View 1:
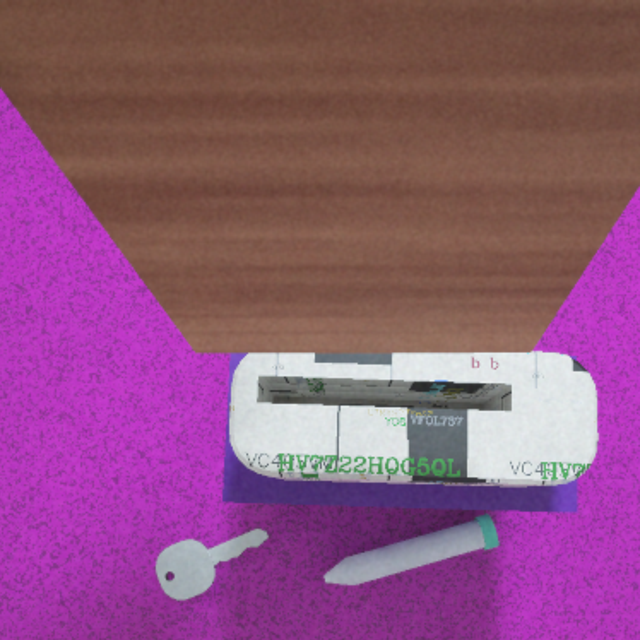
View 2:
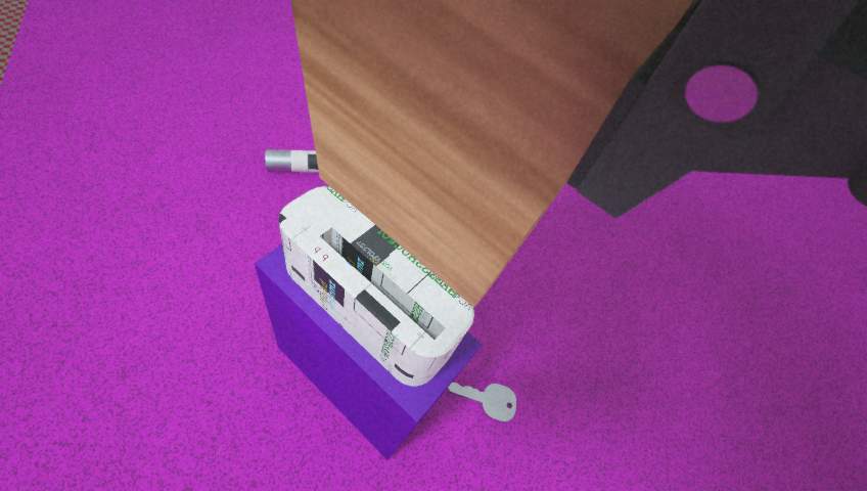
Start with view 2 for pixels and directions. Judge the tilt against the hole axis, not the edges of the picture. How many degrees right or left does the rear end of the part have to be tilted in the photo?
2° right.
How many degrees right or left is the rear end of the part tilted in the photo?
2° left.
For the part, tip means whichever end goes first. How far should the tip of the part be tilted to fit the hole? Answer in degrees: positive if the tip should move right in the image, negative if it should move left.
-2°
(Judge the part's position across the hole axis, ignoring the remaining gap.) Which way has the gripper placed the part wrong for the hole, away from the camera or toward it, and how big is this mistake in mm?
Toward the camera, 6.8 mm.
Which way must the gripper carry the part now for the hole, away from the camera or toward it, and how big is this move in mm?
Away from the camera, 6.8 mm.
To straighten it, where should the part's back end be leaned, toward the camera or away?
It should be leaned away from the camera.
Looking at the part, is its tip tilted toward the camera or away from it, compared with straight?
away
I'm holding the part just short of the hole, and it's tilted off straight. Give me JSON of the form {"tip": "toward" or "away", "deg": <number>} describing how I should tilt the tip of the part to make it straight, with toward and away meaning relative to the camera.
{"tip": "toward", "deg": 8}
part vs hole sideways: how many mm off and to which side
3.1 mm, right
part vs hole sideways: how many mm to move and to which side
3.1 mm, left
